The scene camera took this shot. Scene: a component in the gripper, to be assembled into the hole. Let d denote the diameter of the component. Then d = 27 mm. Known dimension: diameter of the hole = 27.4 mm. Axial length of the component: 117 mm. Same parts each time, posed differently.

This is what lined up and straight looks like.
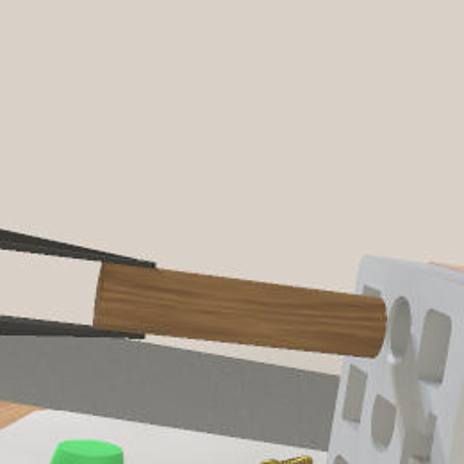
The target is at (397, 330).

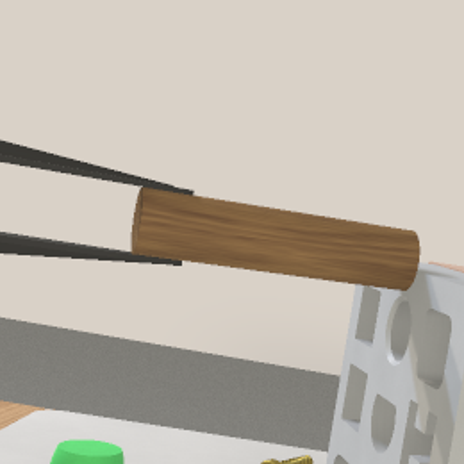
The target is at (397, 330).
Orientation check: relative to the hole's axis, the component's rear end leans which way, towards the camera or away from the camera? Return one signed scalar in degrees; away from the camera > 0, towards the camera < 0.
0
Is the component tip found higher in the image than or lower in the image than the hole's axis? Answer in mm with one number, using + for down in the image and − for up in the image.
-31.2
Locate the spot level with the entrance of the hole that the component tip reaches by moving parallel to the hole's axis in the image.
(408, 260)
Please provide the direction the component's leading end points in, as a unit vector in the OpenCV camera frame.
[0.91, 0.13, 0.40]
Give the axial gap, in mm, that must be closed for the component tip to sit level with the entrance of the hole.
0.1 mm

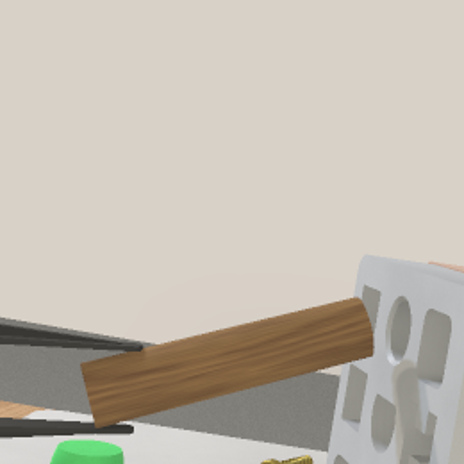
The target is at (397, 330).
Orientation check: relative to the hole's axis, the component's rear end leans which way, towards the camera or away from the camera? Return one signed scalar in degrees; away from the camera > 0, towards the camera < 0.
4
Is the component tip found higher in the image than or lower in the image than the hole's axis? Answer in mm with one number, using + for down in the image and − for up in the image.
0.2
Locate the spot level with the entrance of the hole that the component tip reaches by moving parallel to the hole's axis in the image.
(397, 330)
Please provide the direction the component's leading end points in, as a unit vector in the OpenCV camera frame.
[0.91, -0.22, 0.34]
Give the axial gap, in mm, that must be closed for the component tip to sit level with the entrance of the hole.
16.0 mm
